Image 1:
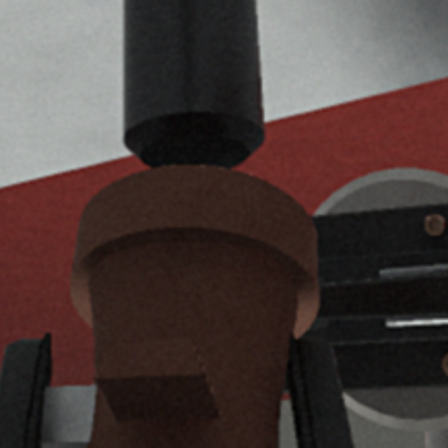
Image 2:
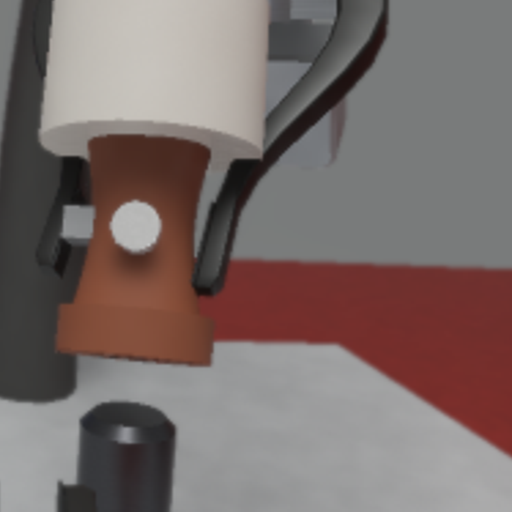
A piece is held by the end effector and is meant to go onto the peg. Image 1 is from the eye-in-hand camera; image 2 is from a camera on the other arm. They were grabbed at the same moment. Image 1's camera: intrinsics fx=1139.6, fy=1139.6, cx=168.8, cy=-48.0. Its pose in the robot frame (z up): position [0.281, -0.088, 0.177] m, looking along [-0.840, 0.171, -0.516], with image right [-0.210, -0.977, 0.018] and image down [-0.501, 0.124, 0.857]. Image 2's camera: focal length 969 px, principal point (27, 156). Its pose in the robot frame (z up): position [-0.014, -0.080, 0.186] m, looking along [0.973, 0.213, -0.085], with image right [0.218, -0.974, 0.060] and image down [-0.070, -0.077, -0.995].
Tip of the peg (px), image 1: (194, 155)
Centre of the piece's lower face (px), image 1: (197, 236)
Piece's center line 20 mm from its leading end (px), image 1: (187, 403)
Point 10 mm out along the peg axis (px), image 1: (197, 237)
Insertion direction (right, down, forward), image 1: [-0.02, -0.86, 0.52]
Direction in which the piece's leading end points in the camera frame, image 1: [0.07, -0.67, 0.74]
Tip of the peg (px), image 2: (129, 413)
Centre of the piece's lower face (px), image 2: (132, 359)
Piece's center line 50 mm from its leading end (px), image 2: (153, 88)
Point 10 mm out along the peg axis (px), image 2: (132, 358)
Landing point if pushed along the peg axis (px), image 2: (128, 413)
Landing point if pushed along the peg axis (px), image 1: (194, 155)
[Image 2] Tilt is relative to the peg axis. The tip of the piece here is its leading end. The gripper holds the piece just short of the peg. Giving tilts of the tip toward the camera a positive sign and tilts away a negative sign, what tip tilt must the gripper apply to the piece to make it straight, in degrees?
-17.7°
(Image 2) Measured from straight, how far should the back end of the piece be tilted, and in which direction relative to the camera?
17.7°, toward the camera
